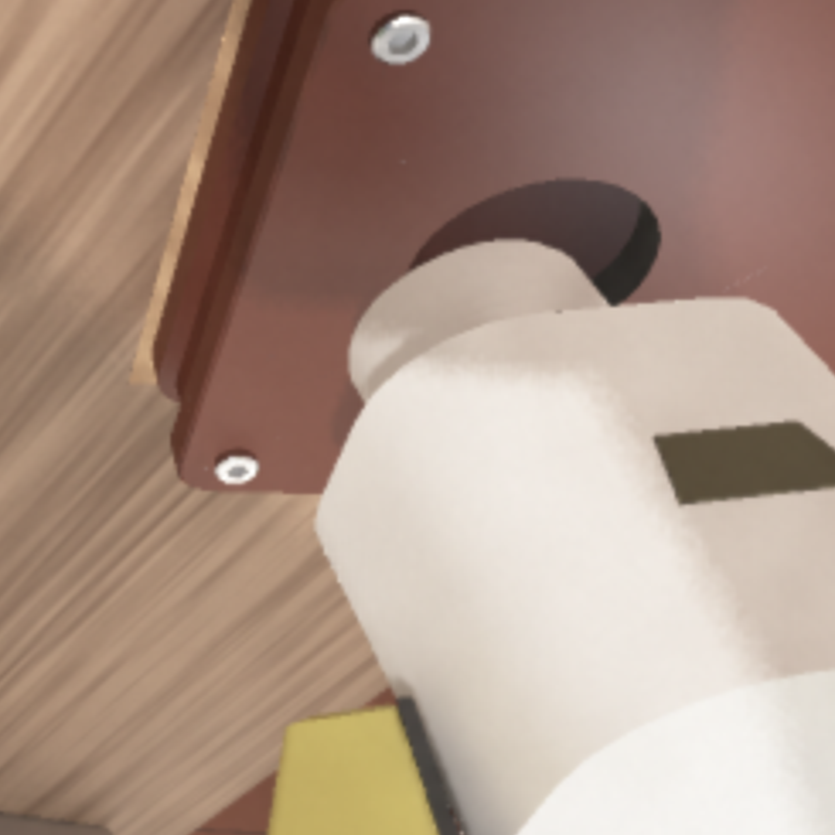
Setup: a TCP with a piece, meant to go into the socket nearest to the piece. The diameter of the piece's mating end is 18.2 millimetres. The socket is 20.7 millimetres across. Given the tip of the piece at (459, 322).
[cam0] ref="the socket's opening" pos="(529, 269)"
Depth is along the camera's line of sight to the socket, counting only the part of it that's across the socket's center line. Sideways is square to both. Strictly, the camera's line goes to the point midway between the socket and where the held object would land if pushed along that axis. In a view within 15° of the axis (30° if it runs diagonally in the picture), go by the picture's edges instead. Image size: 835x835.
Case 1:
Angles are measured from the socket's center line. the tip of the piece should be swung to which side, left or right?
right
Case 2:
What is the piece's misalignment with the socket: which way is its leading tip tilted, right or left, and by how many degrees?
Left, 7.8 degrees
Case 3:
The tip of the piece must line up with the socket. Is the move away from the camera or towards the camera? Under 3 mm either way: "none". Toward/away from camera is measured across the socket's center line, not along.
Away
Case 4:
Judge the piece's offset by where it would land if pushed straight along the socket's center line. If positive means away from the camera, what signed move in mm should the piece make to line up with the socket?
+11 mm
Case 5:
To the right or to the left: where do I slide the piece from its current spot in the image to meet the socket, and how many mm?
To the right, 6 mm
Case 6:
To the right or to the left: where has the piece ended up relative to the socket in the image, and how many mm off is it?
To the left, 6 mm
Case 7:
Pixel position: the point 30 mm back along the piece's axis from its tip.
(706, 683)
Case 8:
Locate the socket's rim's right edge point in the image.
(657, 220)
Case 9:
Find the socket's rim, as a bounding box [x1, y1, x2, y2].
[404, 179, 660, 349]
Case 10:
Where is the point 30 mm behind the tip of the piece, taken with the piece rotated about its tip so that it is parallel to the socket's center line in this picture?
(628, 692)
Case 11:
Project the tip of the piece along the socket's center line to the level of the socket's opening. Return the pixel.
(413, 221)
